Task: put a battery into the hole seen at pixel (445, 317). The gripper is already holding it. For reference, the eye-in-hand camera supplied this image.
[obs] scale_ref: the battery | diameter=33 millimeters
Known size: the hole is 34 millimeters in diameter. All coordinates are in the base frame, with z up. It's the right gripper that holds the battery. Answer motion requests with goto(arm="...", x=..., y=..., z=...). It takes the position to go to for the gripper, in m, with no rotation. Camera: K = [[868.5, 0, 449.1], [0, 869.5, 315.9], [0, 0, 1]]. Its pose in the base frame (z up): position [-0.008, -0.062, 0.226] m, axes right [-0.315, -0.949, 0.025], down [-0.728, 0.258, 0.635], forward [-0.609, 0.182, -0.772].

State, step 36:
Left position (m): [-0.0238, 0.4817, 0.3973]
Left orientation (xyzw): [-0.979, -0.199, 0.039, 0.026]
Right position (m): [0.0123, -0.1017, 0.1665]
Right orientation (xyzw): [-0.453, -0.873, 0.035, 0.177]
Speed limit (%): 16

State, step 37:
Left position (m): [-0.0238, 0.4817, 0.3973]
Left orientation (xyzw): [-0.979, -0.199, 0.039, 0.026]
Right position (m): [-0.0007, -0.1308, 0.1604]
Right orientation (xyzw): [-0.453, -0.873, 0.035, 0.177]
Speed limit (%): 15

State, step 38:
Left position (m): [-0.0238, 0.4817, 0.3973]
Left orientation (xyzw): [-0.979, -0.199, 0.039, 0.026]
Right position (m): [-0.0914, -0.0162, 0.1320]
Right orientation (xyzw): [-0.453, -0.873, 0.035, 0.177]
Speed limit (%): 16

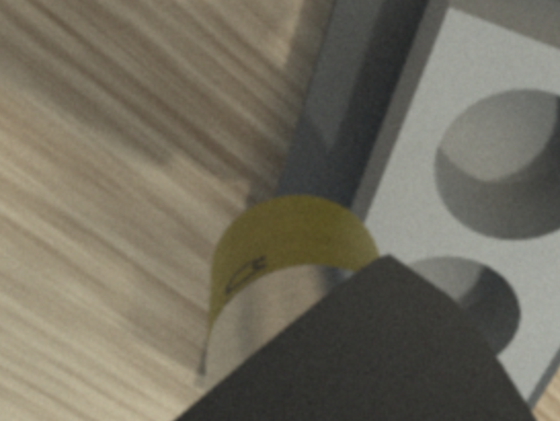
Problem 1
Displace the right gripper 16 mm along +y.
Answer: goto(arm="right", x=-0.0914, y=-0.0002, z=0.1320)
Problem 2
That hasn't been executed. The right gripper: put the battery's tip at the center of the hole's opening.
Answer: goto(arm="right", x=-0.1216, y=-0.0369, z=0.1194)
